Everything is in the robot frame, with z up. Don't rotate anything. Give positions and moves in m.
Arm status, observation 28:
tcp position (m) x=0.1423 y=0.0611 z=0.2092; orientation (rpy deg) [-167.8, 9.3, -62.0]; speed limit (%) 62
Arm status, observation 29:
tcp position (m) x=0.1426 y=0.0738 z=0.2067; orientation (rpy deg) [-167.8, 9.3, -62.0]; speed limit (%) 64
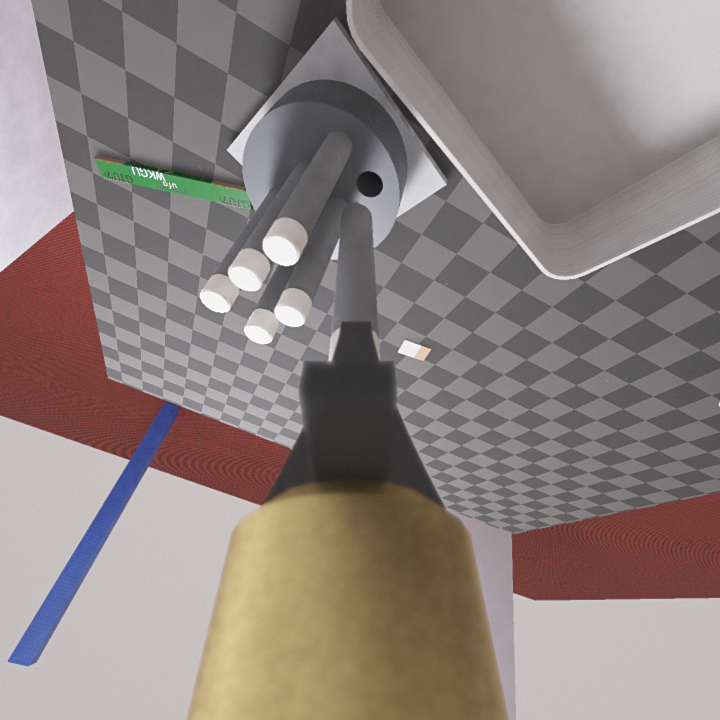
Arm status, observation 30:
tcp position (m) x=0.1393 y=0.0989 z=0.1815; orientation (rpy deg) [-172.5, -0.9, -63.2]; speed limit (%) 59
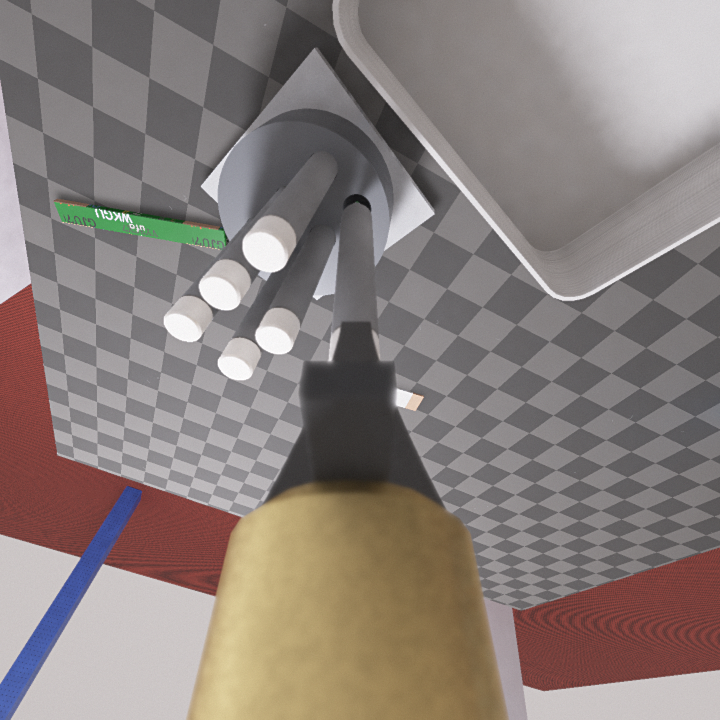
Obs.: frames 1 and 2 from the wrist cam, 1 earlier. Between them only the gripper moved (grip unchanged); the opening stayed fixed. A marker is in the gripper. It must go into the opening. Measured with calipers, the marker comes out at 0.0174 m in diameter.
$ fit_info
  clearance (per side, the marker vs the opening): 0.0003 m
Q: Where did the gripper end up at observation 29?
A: x=0.1426 y=0.0738 z=0.2067
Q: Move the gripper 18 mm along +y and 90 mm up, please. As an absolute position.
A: x=0.1393 y=0.1169 z=0.2715
